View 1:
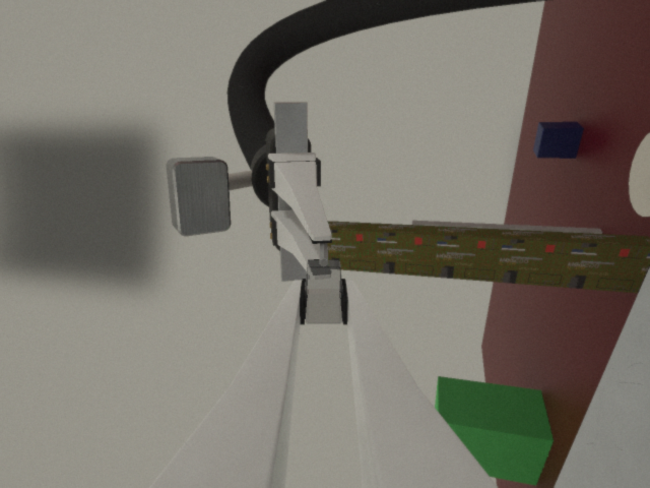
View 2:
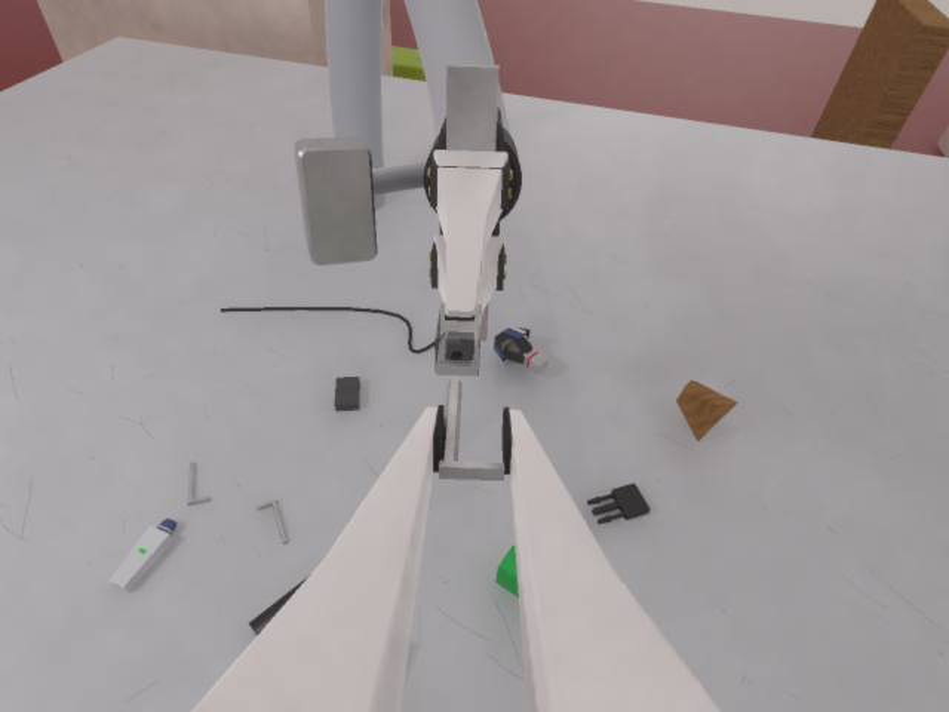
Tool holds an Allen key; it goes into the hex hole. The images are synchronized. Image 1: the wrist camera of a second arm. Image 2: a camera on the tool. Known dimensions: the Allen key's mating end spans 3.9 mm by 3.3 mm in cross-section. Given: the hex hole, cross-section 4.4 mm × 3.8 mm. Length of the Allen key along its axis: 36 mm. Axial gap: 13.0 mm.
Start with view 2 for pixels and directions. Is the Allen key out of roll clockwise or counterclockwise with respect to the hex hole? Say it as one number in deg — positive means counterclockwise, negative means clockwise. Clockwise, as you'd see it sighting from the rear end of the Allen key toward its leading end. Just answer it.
0
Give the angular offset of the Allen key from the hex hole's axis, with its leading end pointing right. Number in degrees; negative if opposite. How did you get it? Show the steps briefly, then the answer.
Leading end at (455, 383)
30 mm back along its center line: (449, 458)
If it were straight, that would be at (448, 458)
The difference has a component of 0.8 px right
At about 4.6 px/mm, that's 0.8 / 4.6 = 0.2 mm
Its rear end leans asin(0.2 / 30) = 0° that way
=> 0
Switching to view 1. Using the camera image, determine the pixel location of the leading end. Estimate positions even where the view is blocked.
(323, 262)
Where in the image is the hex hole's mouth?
(323, 276)
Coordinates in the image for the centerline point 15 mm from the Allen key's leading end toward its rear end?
(323, 249)
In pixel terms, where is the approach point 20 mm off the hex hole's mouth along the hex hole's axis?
(323, 256)
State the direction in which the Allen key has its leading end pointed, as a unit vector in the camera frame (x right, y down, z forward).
[0.00, 0.35, -0.94]
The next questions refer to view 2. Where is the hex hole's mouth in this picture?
(457, 357)
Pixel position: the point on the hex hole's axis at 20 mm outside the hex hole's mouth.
(453, 398)
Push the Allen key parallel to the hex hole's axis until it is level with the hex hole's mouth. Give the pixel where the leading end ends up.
(457, 357)
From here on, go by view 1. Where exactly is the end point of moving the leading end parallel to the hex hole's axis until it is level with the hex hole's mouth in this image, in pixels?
(323, 276)
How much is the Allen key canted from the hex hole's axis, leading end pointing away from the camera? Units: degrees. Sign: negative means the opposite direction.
0
